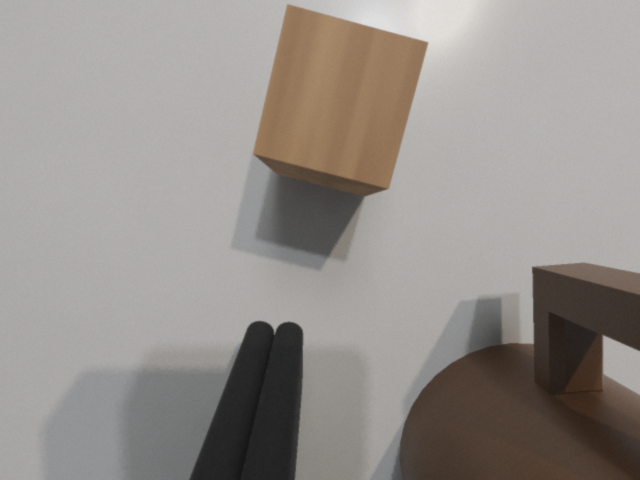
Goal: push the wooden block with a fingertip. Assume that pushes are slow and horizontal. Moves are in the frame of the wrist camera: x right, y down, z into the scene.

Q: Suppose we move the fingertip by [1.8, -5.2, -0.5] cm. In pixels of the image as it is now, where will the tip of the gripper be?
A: [348, 143]

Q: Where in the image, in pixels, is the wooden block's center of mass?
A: [335, 123]

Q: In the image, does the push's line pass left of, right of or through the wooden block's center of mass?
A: Right of it

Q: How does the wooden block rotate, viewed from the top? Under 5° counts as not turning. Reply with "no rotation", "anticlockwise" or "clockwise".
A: anticlockwise
